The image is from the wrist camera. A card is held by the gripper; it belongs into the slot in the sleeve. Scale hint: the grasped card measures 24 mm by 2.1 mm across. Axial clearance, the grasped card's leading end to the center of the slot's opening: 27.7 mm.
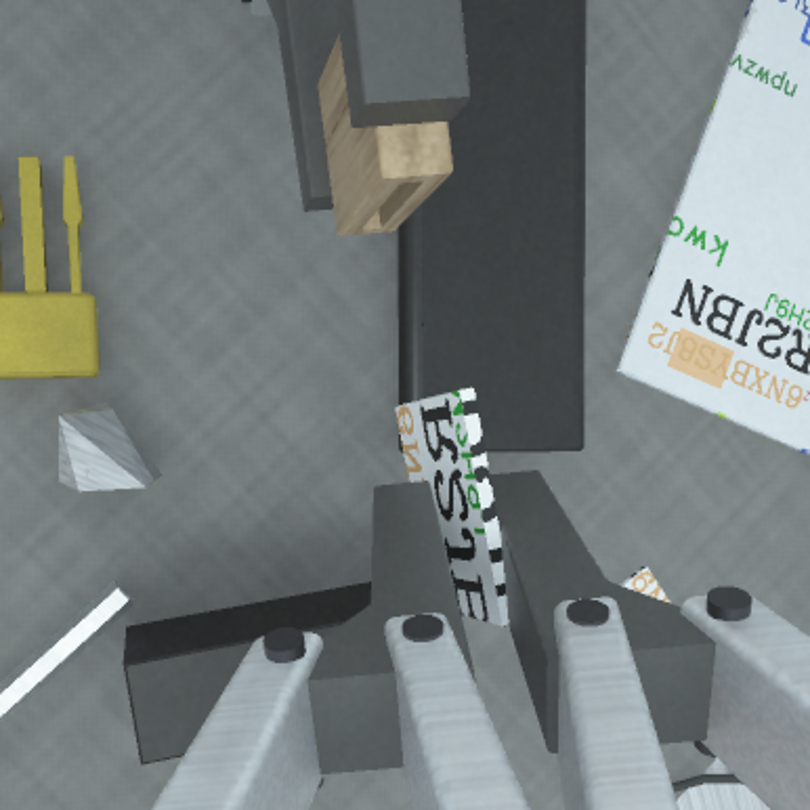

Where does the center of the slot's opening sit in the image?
[389, 207]
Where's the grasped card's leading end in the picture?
[431, 397]
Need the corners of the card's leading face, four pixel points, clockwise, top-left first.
[394, 406], [459, 389], [473, 387], [407, 404]
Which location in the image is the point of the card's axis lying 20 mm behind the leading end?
[456, 534]
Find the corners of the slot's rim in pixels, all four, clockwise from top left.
[400, 183], [424, 181], [380, 228], [360, 230]
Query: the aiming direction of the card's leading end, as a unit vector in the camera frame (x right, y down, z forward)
[-0.19, -0.98, -0.07]
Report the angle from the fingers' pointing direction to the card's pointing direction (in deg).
67°
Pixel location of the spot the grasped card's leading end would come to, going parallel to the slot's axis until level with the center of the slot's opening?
[406, 202]
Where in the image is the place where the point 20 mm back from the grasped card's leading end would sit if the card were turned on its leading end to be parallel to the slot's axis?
[448, 535]
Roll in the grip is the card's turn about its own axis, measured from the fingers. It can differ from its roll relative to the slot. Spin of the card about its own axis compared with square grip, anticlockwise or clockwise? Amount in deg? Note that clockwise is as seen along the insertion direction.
clockwise, 19°
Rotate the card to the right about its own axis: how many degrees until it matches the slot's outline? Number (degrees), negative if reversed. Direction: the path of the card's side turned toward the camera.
-7
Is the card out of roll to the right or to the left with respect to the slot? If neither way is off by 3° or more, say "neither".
right
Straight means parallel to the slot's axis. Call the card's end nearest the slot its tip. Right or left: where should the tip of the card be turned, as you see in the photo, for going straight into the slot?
right
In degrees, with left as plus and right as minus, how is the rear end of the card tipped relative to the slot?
-3°
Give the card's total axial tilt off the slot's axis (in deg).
3°
